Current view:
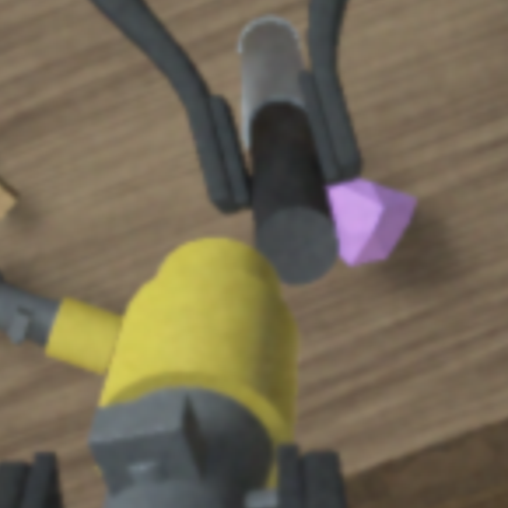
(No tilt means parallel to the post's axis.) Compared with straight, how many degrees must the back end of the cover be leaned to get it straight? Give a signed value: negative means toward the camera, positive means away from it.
-5.2°
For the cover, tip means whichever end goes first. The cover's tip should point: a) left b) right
a
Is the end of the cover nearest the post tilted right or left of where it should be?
right
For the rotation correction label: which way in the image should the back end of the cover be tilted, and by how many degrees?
Right, 5.2°
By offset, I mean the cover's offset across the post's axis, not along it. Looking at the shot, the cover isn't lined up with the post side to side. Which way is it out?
Left
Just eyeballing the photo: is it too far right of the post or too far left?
It's too far left.
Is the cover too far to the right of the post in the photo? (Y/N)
N
